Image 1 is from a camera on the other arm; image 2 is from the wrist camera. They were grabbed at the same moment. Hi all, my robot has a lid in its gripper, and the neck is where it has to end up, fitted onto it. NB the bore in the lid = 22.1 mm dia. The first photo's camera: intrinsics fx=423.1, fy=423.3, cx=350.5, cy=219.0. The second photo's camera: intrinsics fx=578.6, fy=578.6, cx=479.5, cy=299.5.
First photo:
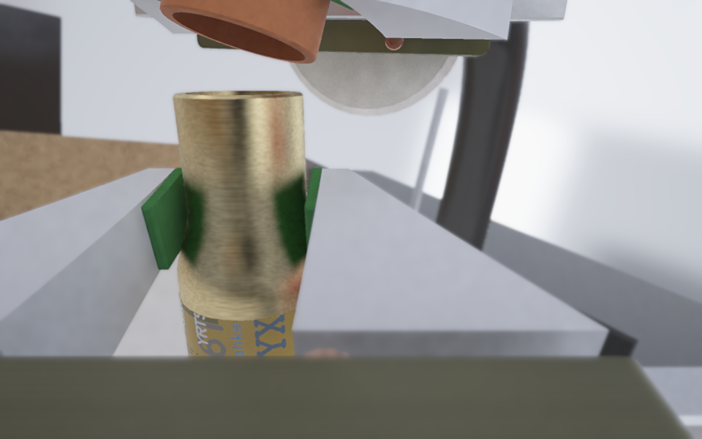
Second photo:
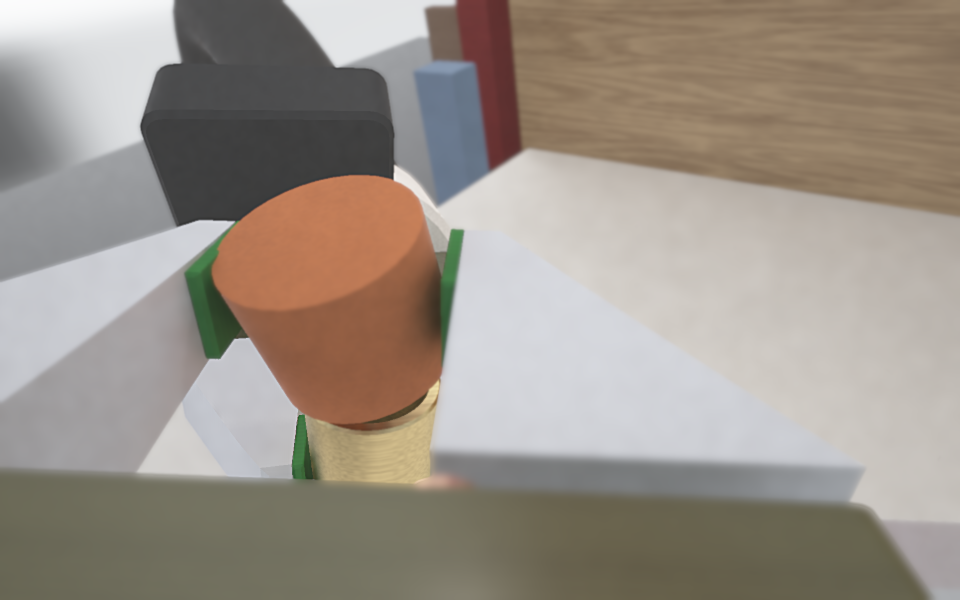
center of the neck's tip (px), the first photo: [239, 92]
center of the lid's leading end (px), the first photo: [241, 39]
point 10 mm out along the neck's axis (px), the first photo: [234, 28]
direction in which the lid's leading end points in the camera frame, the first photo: [-0.26, 0.95, 0.16]
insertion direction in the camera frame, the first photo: [0.00, 0.94, 0.33]
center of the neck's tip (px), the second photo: [373, 383]
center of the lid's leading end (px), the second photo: [369, 349]
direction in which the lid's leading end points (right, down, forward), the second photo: [0.16, 0.72, 0.68]
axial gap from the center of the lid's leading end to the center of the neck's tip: 0.0086 m
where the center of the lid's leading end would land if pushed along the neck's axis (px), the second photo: [371, 394]
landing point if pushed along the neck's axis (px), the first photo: [245, 91]
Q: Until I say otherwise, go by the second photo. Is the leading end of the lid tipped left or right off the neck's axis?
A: right
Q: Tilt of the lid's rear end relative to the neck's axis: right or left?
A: left
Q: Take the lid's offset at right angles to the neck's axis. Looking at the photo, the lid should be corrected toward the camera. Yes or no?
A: No
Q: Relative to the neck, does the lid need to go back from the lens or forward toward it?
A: Back from the lens, 2.6 mm.
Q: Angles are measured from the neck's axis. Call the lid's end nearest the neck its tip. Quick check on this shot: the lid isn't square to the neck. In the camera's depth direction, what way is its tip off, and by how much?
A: Away from the camera, 10°
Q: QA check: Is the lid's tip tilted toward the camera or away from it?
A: The tip is tilted 10° away from the camera.
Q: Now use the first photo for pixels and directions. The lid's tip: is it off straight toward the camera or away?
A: Toward, by 6°.
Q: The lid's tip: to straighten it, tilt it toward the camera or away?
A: Away, by 6°.
